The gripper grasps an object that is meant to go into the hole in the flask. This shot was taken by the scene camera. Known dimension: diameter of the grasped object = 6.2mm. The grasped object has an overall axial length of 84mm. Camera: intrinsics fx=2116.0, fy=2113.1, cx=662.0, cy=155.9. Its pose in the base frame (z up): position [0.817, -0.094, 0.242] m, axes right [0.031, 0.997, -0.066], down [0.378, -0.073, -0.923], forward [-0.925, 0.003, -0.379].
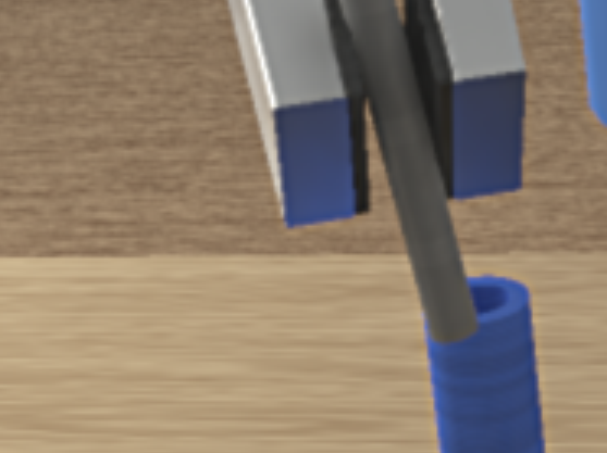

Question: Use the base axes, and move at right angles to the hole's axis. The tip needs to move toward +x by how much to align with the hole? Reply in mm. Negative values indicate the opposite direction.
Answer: -9.5
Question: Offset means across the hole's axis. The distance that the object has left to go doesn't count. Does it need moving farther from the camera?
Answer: Yes.
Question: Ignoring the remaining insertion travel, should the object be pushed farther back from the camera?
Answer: Yes.
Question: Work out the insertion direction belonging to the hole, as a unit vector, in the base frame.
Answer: [0.00, 0.00, -1.00]
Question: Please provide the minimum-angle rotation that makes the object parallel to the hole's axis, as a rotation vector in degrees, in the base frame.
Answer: [-7, -1, 0]
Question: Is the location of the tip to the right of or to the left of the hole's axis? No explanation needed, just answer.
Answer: Left
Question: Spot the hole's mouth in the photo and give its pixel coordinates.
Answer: (475, 299)
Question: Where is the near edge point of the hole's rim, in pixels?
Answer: (477, 314)
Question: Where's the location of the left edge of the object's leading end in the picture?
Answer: (429, 336)
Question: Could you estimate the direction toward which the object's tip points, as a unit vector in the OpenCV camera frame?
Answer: [0.19, 0.90, 0.40]
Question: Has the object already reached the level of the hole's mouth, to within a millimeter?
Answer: Yes
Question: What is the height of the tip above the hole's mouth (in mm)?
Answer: 0.5 mm
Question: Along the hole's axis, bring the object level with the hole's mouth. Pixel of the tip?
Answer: (454, 334)
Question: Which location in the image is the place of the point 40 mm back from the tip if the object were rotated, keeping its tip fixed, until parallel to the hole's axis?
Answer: (418, 24)
